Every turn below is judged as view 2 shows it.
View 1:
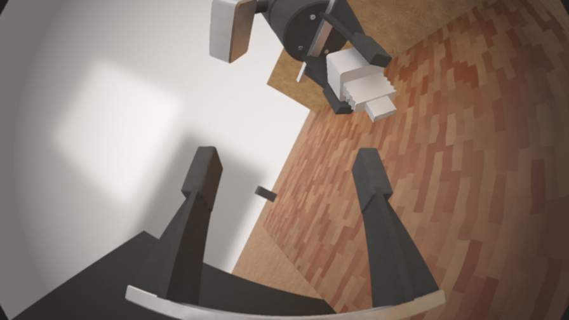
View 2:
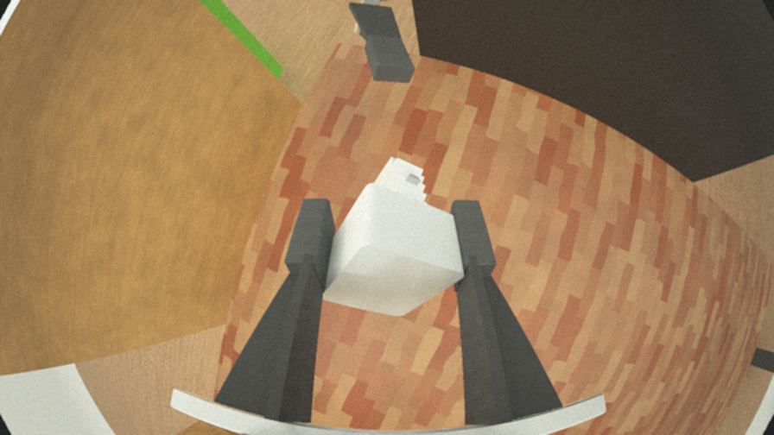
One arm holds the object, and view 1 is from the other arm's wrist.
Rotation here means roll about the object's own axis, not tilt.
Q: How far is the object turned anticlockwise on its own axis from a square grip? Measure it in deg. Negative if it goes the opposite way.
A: -28
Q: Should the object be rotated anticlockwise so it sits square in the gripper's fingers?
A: yes
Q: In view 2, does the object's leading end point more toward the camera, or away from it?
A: away
